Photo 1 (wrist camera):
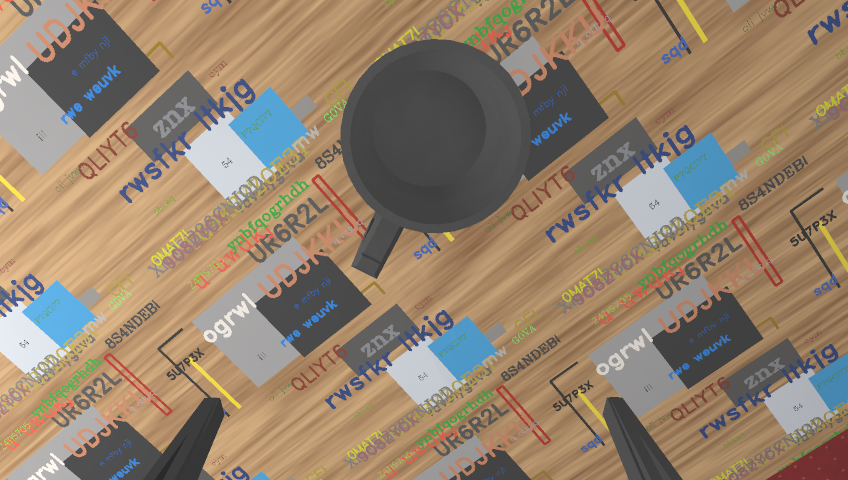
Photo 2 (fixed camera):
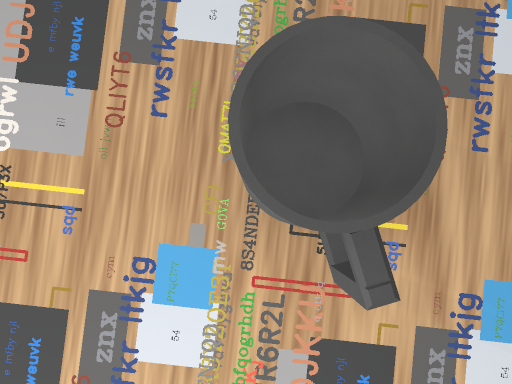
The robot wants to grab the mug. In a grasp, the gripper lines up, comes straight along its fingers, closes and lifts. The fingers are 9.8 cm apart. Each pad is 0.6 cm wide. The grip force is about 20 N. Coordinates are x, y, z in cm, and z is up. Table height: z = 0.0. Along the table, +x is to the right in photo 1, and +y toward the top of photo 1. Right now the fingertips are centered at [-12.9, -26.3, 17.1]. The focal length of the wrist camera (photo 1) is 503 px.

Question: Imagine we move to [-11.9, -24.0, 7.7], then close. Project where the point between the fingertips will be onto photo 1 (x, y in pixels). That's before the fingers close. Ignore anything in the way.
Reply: [436, 231]

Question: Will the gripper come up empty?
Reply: No.
